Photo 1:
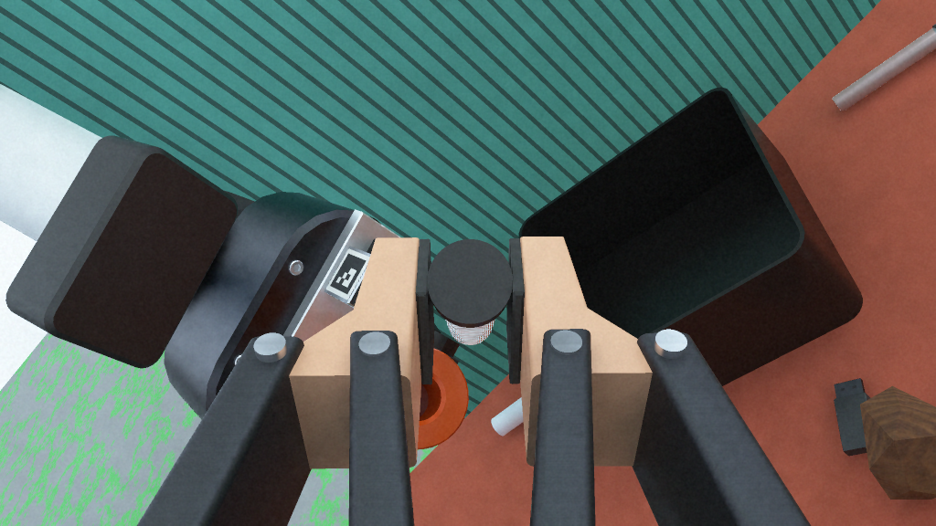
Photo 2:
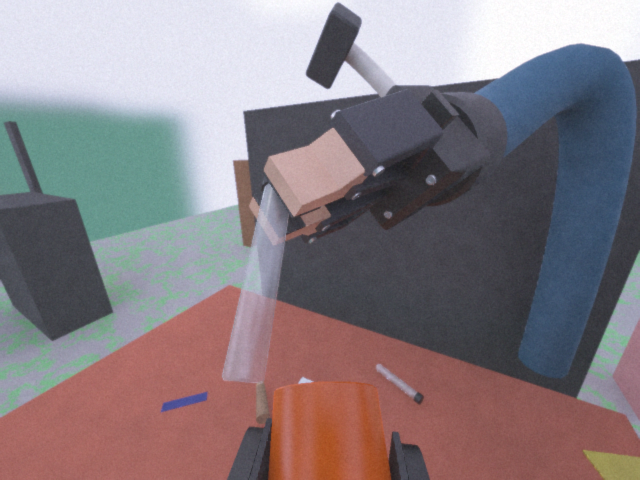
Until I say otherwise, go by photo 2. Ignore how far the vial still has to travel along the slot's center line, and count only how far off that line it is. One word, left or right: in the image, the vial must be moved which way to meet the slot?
right

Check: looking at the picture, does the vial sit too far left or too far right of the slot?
Too far left

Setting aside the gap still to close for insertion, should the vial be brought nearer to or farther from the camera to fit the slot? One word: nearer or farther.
nearer

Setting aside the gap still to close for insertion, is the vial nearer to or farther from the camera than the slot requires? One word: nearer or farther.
farther

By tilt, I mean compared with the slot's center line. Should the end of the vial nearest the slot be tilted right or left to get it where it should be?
right

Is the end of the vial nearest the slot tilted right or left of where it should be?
left

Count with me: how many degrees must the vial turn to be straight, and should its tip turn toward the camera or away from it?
7.8 degrees, toward the camera.
